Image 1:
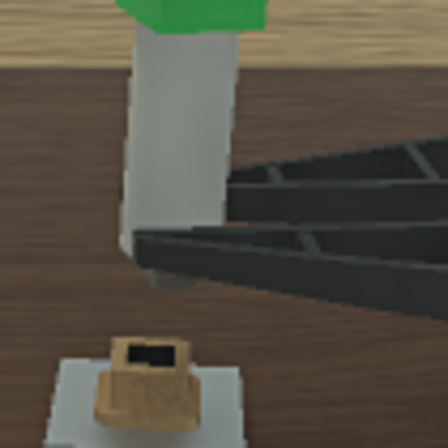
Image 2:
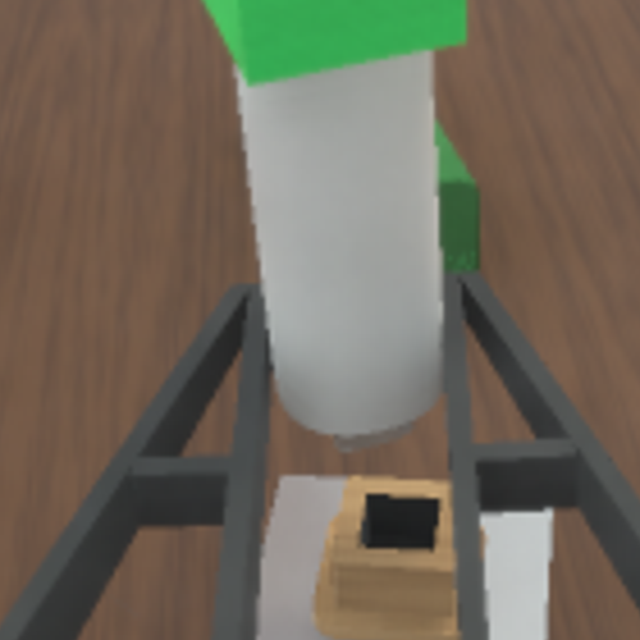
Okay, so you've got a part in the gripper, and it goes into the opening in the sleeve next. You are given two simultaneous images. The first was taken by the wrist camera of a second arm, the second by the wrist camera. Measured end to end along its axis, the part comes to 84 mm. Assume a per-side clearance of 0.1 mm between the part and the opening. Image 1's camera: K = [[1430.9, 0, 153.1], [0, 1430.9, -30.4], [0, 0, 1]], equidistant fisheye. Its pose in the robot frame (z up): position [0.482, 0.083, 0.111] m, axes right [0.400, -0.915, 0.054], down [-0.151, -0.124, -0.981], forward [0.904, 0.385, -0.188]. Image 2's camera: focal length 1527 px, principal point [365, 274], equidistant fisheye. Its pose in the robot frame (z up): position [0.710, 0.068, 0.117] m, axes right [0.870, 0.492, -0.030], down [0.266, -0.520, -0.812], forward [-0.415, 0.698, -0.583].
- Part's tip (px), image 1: [167, 282]
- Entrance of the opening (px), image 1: [150, 355]
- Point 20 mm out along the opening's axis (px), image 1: [158, 231]
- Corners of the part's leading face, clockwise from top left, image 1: [143, 277], [176, 273], [191, 288], [157, 292]
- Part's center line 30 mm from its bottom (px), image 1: [183, 84]
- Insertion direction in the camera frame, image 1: [-0.05, 0.98, 0.19]
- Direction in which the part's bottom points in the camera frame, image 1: [-0.07, 0.97, 0.22]
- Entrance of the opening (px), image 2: [400, 522]
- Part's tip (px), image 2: [364, 426]
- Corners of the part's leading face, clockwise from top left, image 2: [326, 415], [383, 401], [402, 438], [343, 453]
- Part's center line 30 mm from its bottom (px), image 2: [338, 130]
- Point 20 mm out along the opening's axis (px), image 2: [396, 355]
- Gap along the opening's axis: 13.2 mm
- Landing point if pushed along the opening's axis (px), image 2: [368, 533]
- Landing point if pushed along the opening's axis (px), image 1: [162, 364]
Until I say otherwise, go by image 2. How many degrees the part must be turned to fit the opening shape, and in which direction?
24° clockwise
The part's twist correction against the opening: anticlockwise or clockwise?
The twist correction is clockwise.
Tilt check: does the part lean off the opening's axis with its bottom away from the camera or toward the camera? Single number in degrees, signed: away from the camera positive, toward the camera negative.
+1
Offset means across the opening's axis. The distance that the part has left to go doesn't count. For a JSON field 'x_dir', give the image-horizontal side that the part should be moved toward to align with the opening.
right
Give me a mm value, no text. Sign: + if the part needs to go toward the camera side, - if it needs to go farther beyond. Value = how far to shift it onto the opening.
-1.3
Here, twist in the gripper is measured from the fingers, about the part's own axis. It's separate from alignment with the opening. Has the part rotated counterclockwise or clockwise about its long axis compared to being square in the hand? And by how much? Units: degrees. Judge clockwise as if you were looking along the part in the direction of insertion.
Counterclockwise, 17°
